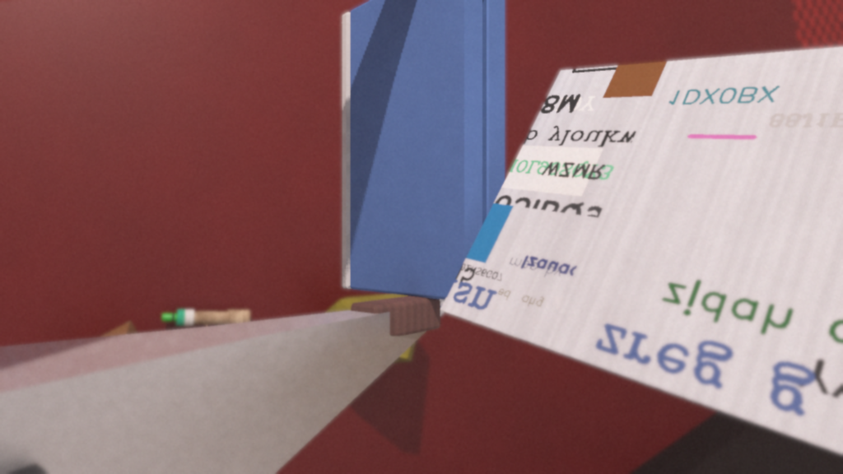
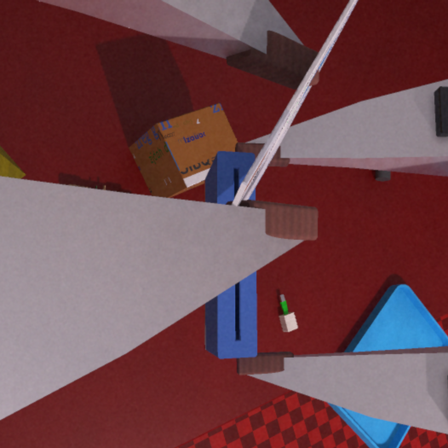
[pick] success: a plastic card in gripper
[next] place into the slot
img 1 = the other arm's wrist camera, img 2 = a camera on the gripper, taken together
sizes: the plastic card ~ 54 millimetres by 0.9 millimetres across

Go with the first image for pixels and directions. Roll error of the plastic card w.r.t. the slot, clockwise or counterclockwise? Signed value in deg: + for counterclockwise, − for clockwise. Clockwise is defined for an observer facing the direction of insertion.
-30.0

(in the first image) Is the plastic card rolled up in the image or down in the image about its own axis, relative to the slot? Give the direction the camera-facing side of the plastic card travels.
up

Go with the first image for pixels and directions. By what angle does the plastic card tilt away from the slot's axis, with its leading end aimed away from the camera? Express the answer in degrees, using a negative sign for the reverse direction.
+2.2

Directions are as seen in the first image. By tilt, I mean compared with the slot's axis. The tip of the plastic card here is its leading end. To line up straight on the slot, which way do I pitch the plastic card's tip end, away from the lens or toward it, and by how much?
Toward the lens, 2.2°

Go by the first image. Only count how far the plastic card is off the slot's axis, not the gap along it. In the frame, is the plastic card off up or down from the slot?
down

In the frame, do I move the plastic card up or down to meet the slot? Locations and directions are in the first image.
up

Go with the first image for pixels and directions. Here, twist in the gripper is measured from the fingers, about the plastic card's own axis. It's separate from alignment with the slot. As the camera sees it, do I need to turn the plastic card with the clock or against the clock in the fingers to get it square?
against

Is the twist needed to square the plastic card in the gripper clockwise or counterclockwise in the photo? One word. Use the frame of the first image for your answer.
counterclockwise
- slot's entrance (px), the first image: (485, 130)
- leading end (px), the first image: (504, 182)
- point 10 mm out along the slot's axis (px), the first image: (529, 122)
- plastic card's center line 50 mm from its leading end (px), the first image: (833, 216)
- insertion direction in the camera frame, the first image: [-0.70, 0.00, 0.71]
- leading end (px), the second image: (235, 218)
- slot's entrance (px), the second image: (236, 252)
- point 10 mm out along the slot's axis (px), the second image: (242, 249)
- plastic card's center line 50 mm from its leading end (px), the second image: (271, 149)
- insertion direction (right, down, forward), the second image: [-0.31, 0.11, 0.95]
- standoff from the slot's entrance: 3.9 mm
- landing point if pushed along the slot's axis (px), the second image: (233, 220)
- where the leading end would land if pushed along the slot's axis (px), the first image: (488, 184)

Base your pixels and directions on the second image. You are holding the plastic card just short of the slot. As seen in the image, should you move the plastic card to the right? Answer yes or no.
Yes

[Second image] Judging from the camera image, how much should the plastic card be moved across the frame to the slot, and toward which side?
1.2 mm toward the right
